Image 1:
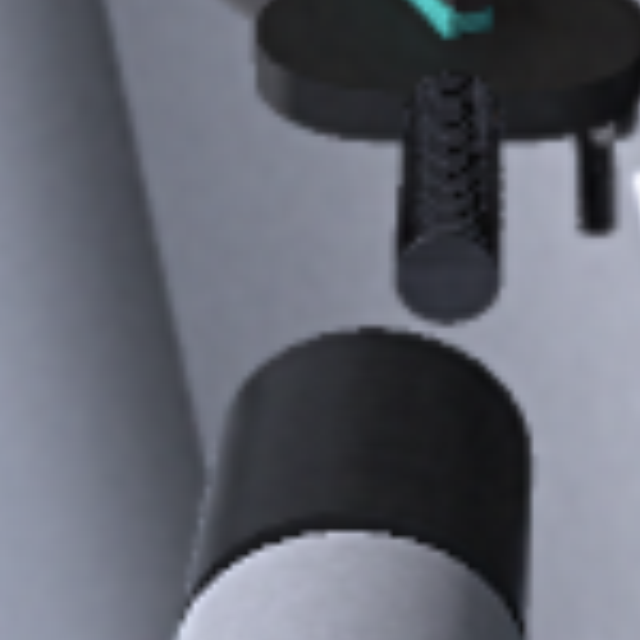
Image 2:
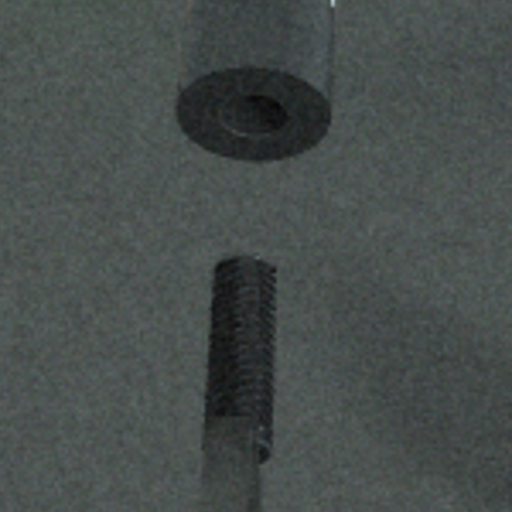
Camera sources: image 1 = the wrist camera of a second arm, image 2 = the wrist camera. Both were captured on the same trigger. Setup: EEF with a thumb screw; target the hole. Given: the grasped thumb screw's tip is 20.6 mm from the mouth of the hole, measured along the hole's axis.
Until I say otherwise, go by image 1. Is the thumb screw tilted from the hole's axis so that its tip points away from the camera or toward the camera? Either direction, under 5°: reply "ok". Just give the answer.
ok
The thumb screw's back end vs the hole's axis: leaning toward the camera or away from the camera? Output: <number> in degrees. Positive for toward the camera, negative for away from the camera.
-1
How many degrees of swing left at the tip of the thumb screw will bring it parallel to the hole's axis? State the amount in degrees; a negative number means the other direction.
1
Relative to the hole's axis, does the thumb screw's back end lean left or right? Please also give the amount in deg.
Left, 1°
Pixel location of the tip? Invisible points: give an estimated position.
[447, 280]
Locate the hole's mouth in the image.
[374, 460]
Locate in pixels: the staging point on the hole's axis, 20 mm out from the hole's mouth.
[394, 284]
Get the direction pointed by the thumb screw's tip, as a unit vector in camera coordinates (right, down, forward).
[0.08, 0.36, -0.93]
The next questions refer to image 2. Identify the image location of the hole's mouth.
[253, 116]
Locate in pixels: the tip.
[245, 269]
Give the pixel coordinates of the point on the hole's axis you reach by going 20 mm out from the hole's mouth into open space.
[244, 249]
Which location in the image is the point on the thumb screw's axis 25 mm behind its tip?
[236, 461]
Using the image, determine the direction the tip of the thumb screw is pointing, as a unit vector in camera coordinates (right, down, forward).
[-0.03, -0.76, 0.65]
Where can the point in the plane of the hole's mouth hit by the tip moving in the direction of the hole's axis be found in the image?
[254, 133]
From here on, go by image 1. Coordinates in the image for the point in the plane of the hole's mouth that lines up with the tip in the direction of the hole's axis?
[433, 461]
